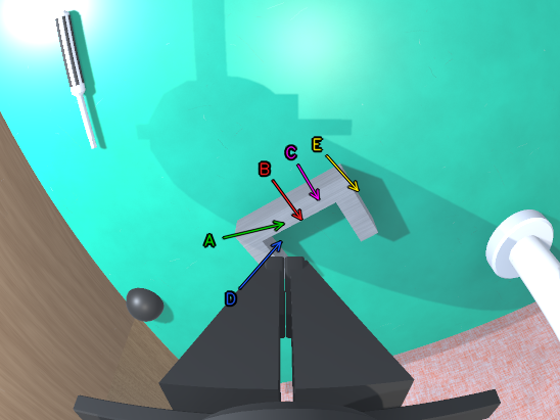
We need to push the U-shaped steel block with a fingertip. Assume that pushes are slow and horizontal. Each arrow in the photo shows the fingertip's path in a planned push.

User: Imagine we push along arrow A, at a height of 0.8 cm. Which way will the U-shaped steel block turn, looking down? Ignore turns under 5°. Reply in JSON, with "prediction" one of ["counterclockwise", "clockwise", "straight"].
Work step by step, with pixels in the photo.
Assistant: The push goes from (223, 237) to (282, 223).
In the photo, it goes mostly right.
The center of mass is at (301, 220).
The push's line passes through the center of mass.
Pushing right, through the center of mass, slides it with almost no turn.
Answer: {"prediction": "straight"}
